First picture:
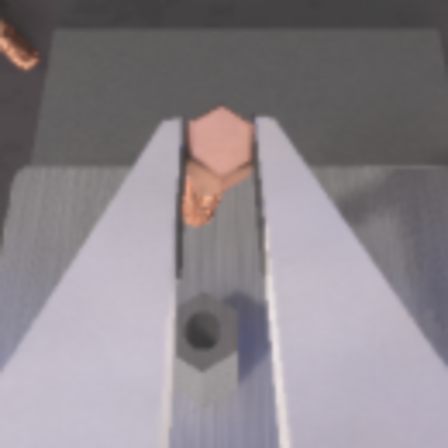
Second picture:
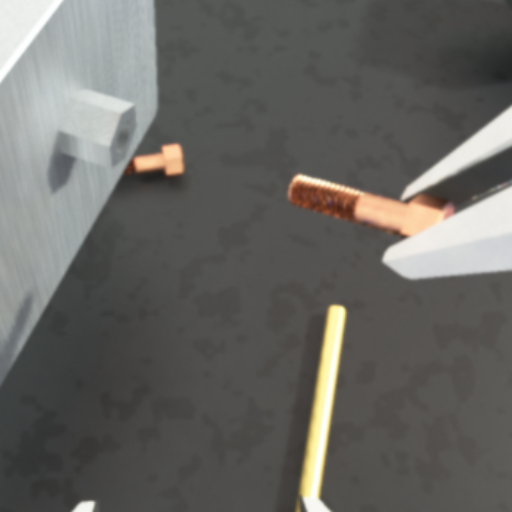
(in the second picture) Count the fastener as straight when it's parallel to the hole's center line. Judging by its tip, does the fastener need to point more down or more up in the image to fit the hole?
up
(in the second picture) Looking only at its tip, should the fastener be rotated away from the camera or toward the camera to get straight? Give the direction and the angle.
Toward the camera, 19°
